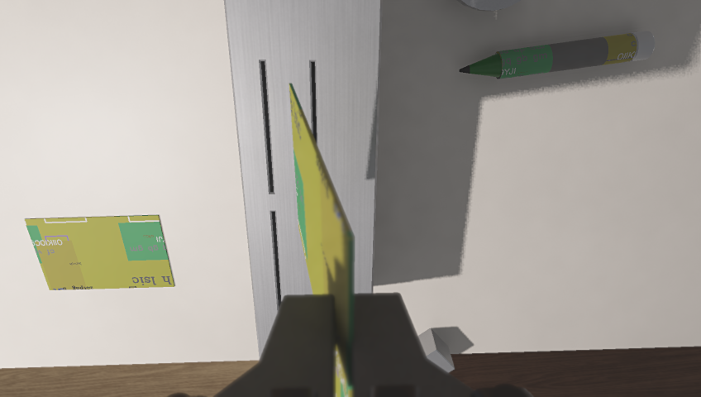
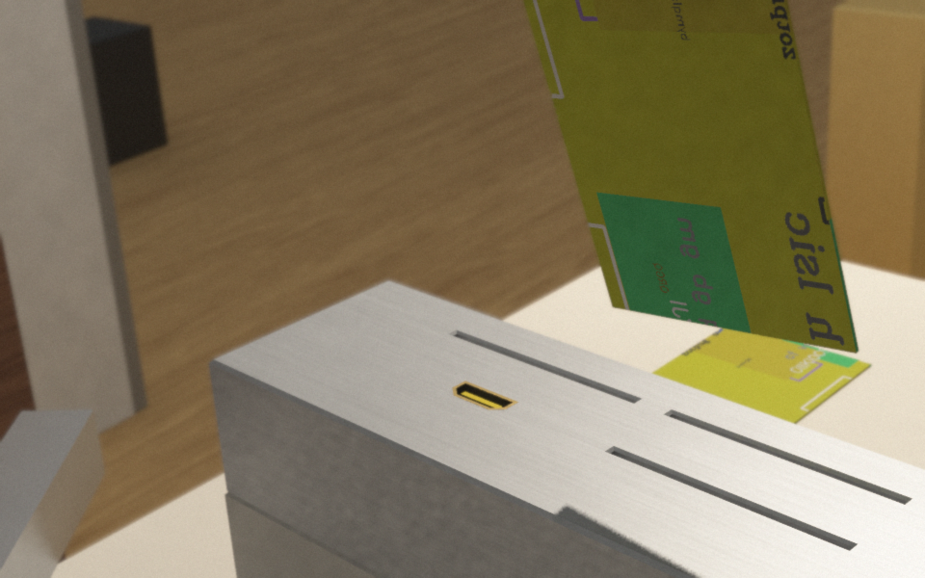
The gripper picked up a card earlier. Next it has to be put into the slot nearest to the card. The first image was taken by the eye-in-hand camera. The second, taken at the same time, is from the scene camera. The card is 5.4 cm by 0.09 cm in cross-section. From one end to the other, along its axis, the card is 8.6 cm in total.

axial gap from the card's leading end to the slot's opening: 33 mm
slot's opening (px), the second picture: [723, 494]

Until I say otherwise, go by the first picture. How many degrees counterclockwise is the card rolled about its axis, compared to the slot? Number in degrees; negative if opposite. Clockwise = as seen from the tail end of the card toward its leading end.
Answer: +0.9

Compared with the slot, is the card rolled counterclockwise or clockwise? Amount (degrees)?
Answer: counterclockwise, 0.9°
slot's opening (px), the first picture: [314, 131]
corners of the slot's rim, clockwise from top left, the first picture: [310, 63], [314, 63], [318, 191], [314, 191]
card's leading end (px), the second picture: [727, 328]
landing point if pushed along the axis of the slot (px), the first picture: [304, 137]

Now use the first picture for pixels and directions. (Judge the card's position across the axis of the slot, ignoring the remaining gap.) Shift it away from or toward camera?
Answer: Toward

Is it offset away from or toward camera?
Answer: Away

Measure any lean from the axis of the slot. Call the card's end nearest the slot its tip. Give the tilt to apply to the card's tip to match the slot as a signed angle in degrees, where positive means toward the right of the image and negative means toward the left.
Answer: +14.0°

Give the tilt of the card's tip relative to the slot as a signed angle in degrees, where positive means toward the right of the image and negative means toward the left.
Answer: -14.0°

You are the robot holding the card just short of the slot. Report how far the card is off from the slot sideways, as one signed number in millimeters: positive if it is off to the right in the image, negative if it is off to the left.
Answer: -3 mm
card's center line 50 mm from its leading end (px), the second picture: [666, 83]
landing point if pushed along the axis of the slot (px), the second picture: [725, 481]
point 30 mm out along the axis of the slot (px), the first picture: [308, 152]
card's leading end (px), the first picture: [295, 162]

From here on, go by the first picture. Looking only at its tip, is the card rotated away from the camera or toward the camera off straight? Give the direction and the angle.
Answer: Toward the camera, 1.9°

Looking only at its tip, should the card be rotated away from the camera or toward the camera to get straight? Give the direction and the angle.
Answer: Away from the camera, 1.9°

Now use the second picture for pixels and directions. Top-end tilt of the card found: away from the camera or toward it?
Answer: The top end is tilted 6.7° toward the camera.

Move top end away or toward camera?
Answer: away

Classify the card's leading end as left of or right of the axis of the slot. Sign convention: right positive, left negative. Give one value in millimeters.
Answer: 0
